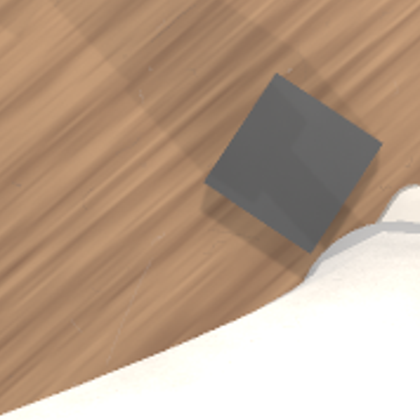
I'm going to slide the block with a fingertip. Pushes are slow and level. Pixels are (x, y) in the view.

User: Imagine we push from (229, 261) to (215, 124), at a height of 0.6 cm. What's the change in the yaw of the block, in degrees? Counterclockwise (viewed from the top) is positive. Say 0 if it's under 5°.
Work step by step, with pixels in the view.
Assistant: In the view, it goes mostly up.
The center of mass is at (294, 161).
The push's line passes left of the center of mass.
Pushing up, left of the center of mass, turns it clockwise.
Answer: -37
